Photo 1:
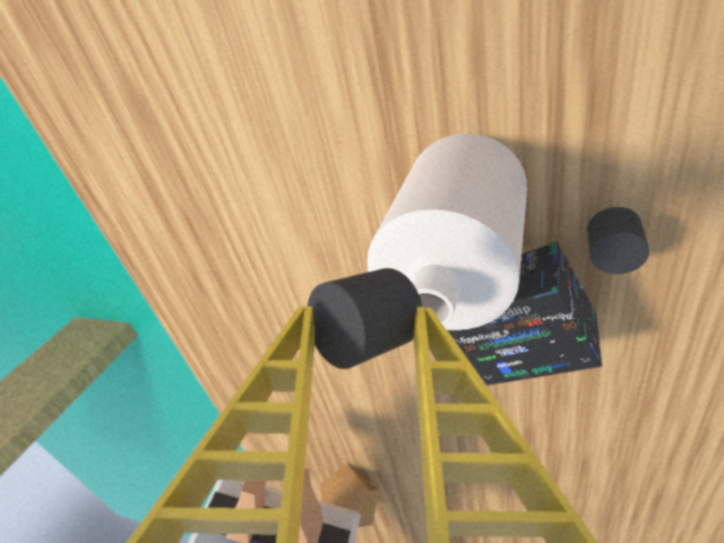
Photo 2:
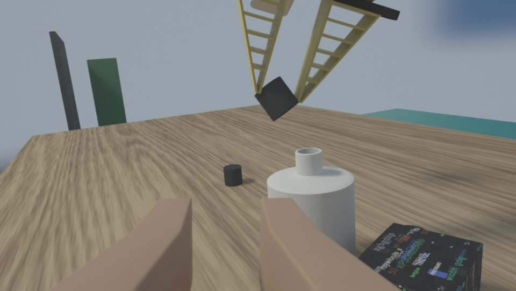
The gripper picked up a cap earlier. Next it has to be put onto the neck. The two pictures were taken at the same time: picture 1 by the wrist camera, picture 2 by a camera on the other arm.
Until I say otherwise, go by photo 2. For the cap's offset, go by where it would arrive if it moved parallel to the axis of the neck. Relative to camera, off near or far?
Far
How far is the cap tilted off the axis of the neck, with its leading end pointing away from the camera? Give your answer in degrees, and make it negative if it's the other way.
-10
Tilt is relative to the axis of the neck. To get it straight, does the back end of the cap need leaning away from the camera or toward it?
Toward the camera
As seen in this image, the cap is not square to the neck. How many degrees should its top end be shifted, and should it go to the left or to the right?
33 degrees, to the right
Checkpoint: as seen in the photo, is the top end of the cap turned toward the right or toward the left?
left
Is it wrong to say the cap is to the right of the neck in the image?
Yes
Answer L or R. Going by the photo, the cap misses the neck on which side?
L
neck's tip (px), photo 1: [428, 308]
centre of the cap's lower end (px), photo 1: [392, 306]
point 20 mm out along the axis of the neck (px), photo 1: [415, 351]
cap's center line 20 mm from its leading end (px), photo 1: [338, 324]
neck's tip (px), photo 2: [308, 151]
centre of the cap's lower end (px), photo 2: [286, 111]
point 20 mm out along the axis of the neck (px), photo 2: [306, 120]
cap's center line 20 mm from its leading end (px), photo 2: [268, 88]
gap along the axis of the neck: 23.6 mm
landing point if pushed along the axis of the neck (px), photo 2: [288, 145]
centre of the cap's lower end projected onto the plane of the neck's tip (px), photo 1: [412, 257]
